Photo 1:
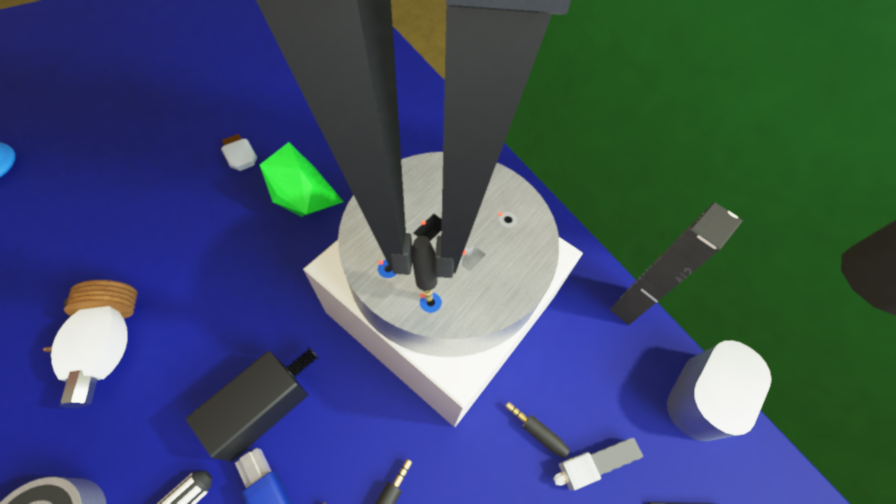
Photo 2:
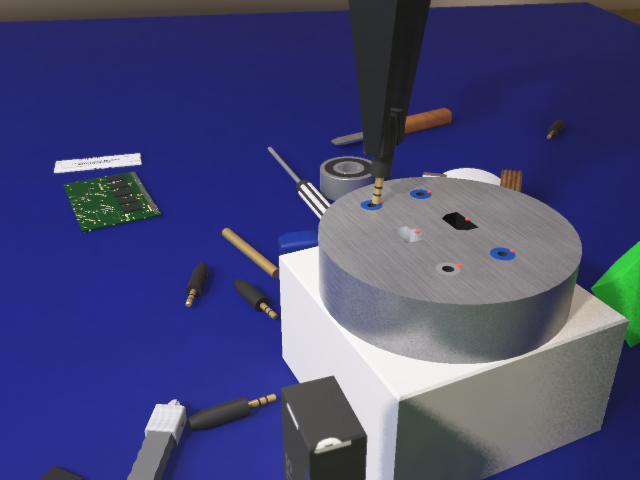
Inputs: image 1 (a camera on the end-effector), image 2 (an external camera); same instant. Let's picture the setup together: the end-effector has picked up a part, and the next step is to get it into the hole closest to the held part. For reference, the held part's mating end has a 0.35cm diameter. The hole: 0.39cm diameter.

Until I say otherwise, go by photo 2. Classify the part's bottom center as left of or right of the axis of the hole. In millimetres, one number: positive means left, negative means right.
-1.8

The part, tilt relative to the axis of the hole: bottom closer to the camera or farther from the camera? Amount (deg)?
Closer, 2°

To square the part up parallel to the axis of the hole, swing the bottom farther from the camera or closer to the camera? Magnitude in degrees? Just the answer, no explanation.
Farther, 2°

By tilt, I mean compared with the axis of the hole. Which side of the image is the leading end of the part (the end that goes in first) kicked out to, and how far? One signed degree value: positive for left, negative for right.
6°

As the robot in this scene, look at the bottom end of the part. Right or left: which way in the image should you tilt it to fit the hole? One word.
right
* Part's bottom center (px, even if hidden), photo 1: [428, 298]
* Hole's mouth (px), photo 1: [430, 302]
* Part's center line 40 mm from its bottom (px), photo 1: [421, 243]
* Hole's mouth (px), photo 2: [371, 205]
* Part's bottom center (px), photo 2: [375, 203]
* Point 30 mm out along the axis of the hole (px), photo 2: [373, 141]
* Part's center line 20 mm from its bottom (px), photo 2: [382, 161]
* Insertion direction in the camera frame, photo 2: [0.00, 0.87, 0.50]
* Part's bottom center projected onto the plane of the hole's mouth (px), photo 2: [375, 205]
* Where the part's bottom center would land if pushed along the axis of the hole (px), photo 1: [428, 299]

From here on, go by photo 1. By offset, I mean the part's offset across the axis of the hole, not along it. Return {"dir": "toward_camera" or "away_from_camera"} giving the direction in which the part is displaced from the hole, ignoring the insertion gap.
{"dir": "away_from_camera"}

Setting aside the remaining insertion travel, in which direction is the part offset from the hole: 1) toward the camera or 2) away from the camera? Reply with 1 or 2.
2

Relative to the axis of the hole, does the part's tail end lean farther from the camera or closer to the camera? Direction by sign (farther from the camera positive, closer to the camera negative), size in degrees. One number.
5
